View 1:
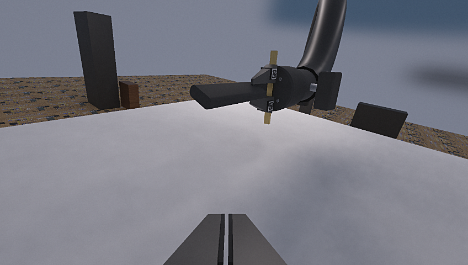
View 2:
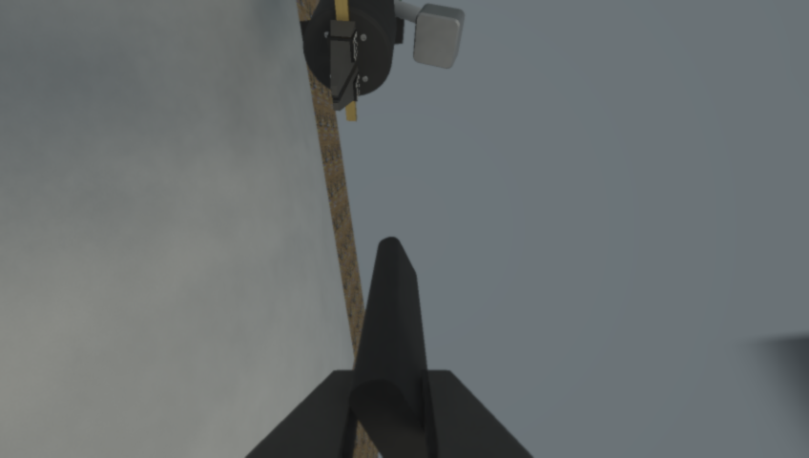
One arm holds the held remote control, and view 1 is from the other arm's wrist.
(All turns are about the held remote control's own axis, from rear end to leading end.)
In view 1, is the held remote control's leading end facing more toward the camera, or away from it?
toward
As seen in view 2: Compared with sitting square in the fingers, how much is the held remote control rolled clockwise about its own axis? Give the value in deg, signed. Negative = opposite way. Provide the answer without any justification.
-26
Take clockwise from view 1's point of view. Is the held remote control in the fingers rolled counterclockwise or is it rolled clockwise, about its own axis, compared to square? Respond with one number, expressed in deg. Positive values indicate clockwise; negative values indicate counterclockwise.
26
